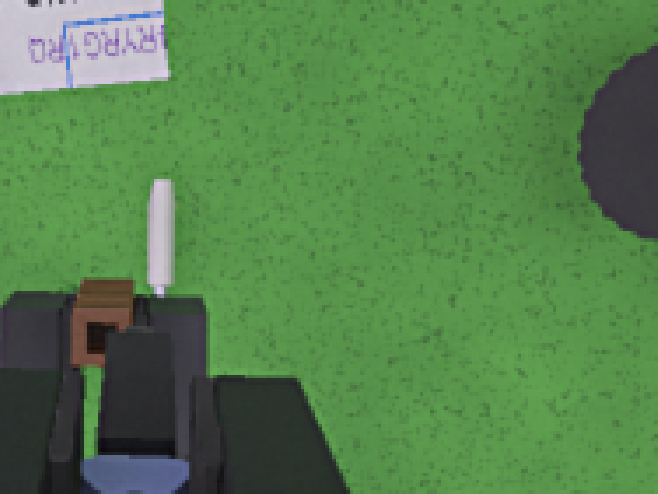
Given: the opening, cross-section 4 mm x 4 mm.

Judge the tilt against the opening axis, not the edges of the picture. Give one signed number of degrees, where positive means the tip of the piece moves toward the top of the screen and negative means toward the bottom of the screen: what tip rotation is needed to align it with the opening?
-5.7
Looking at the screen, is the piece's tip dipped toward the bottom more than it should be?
No
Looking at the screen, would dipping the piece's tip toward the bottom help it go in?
Yes
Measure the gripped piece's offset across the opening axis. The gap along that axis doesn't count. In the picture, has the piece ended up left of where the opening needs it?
No
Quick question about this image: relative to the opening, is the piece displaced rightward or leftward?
It's displaced rightward.
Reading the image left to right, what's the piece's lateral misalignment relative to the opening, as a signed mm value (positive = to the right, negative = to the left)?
+4.8 mm
